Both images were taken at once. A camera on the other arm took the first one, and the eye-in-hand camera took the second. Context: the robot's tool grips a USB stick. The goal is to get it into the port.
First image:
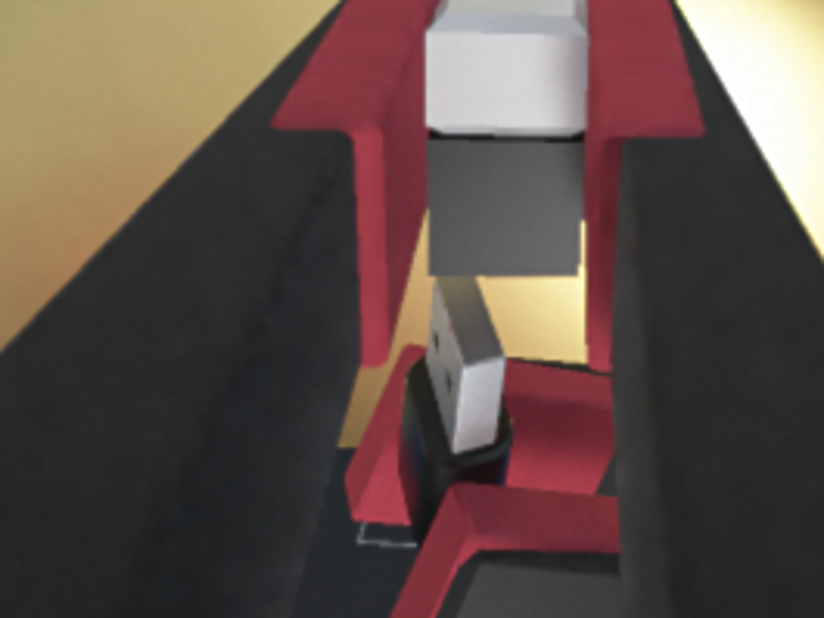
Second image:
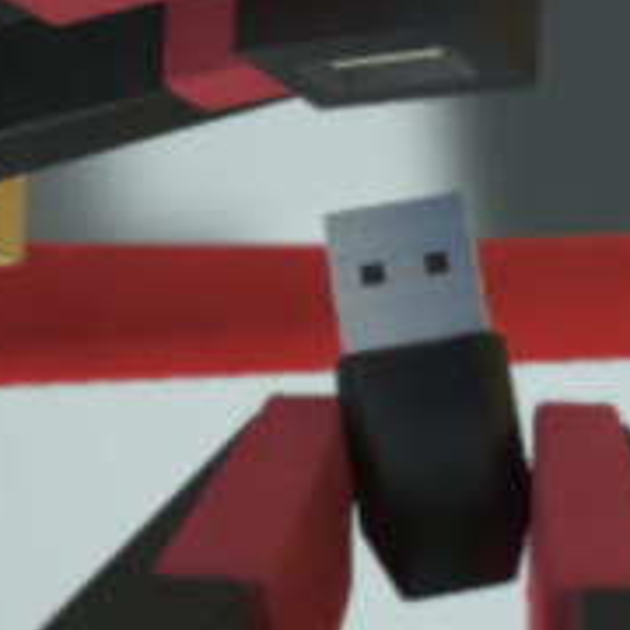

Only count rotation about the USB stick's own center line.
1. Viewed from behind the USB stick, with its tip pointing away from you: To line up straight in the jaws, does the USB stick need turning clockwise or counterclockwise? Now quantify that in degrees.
Counterclockwise, 0.1°
